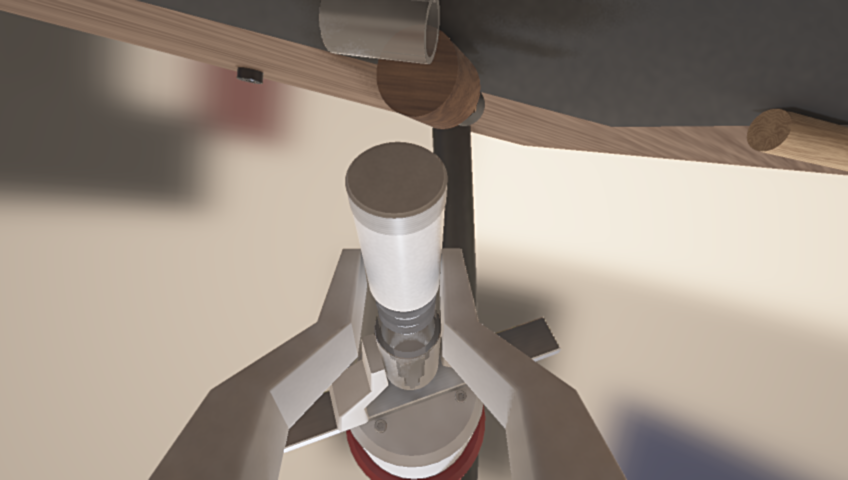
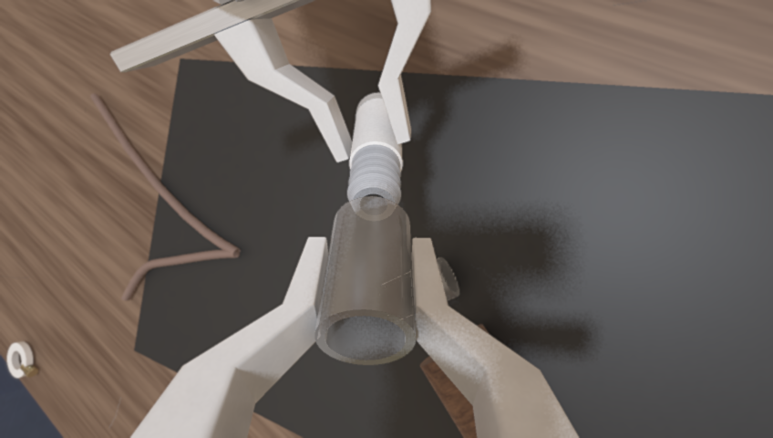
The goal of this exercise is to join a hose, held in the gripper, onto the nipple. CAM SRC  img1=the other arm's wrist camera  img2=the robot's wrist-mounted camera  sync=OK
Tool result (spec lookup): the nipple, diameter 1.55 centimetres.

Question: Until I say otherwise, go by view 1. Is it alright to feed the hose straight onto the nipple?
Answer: Yes. It's lined up and straight, so guide it straight on.
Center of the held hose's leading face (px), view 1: [407, 325]
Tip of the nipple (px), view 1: [407, 313]
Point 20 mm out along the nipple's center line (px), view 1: [409, 339]
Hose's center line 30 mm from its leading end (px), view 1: [410, 358]
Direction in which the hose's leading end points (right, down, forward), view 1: [0.00, -0.56, -0.83]
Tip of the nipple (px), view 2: [373, 204]
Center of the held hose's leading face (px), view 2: [372, 225]
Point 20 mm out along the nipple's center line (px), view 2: [370, 257]
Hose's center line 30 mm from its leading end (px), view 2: [366, 325]
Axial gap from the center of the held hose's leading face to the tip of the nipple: 9 mm
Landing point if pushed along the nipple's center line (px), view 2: [373, 204]
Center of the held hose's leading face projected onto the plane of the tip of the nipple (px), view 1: [406, 313]

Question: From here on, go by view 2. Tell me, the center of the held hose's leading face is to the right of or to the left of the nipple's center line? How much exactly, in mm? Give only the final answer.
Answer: 0 mm
